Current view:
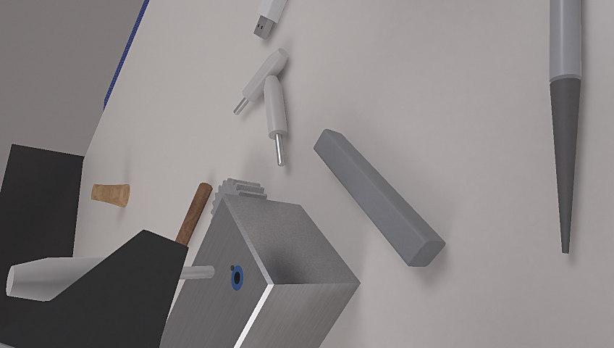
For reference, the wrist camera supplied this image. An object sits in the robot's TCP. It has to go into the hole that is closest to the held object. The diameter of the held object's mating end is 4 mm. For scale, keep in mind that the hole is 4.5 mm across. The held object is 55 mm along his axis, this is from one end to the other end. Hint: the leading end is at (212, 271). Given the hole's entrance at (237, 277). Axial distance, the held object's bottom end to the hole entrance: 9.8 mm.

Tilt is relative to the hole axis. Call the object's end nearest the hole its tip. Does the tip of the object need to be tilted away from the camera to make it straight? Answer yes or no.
no
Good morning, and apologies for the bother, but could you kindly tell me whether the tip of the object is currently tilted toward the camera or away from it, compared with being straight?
Away
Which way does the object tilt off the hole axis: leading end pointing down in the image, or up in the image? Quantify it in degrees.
Up, 2.5°
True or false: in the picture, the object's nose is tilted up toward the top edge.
True
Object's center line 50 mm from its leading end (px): (37, 279)
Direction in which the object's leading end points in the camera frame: [0.67, 0.16, 0.72]
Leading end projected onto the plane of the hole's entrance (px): (237, 271)
